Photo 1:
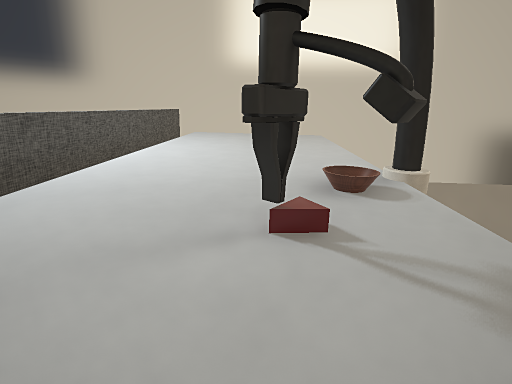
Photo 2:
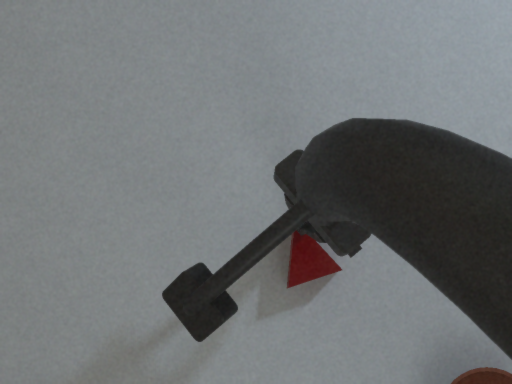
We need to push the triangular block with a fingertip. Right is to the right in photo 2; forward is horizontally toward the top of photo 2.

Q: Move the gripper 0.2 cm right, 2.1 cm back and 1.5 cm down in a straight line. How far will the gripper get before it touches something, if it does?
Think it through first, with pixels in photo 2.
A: Path of the gripper's tip: (306, 223) to (307, 246)
Height above the table: 3.6 cm to 2.1 cm
After 1.3 cm, a finger hits the triangular block at (297, 241).
Answer: About 1.3 cm
